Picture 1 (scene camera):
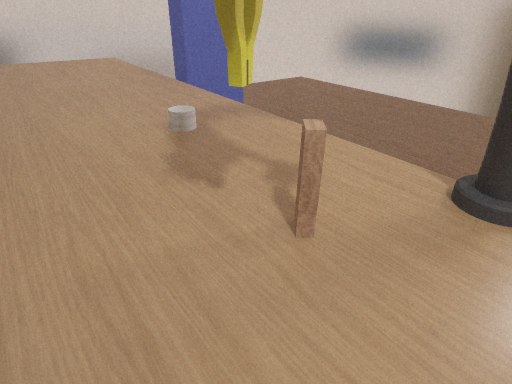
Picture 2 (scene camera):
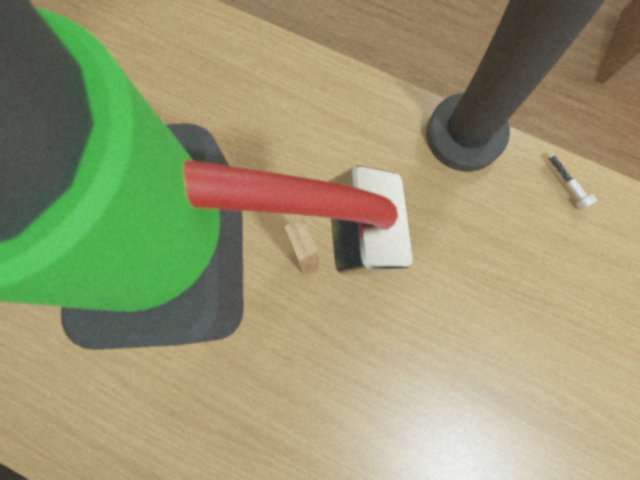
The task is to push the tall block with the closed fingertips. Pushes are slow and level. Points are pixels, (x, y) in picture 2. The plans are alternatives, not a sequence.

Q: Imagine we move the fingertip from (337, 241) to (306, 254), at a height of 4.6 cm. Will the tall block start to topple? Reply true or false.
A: true

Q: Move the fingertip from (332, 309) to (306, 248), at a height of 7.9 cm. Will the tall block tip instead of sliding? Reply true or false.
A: true
